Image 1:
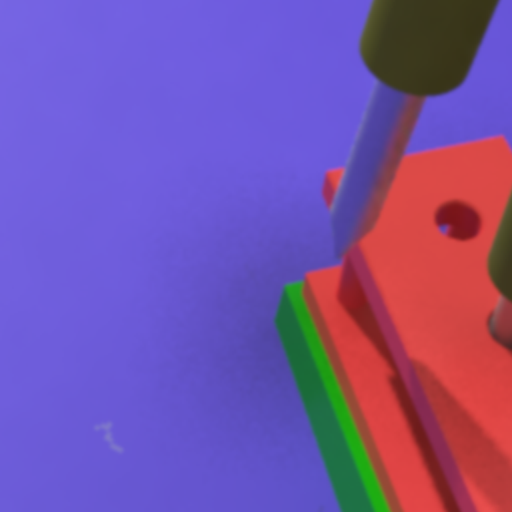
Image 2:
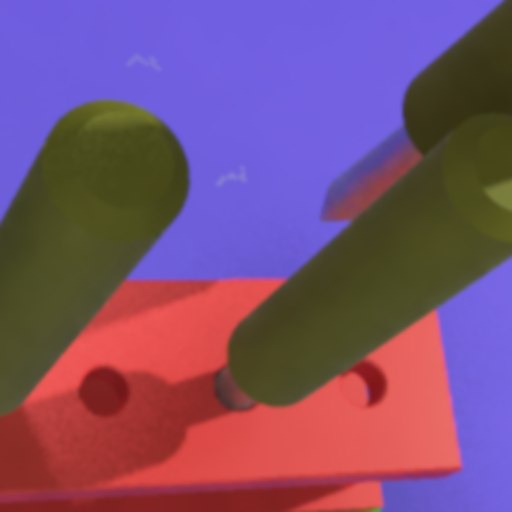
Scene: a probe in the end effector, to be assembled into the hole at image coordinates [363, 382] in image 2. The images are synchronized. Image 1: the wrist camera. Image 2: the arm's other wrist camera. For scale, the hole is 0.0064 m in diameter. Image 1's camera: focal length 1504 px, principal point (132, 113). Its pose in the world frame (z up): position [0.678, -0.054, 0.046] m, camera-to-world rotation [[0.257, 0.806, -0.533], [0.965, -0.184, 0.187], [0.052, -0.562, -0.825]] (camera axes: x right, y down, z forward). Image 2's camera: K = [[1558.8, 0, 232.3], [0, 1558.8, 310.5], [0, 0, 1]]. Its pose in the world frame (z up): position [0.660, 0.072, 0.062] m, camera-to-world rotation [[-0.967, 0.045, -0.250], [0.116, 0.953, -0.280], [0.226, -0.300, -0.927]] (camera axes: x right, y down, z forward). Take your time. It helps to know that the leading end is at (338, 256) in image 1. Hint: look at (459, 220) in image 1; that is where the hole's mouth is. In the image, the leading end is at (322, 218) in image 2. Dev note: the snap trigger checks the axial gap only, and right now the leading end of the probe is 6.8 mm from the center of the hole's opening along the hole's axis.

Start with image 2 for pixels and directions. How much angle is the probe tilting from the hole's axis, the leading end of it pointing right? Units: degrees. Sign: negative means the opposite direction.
1

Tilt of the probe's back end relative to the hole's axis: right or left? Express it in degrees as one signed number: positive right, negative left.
-1

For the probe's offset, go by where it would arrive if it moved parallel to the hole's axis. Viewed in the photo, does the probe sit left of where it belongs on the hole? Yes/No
Yes

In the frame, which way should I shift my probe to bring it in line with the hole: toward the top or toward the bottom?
bottom

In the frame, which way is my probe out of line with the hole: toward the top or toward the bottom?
top

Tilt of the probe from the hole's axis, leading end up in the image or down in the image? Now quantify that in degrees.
up, 5 degrees

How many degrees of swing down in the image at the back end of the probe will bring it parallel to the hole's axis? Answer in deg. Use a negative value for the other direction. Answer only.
-5

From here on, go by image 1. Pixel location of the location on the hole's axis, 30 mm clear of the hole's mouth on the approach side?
(506, 75)

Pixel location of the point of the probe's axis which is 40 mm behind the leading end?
(416, 47)

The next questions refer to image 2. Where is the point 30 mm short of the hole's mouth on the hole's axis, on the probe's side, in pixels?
(467, 314)

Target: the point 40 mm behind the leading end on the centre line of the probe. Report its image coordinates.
(458, 114)

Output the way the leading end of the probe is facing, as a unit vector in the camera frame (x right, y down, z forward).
[-0.31, 0.23, 0.92]

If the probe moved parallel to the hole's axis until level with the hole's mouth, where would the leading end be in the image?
(303, 236)

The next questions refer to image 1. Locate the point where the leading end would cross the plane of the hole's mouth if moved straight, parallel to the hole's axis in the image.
(331, 285)
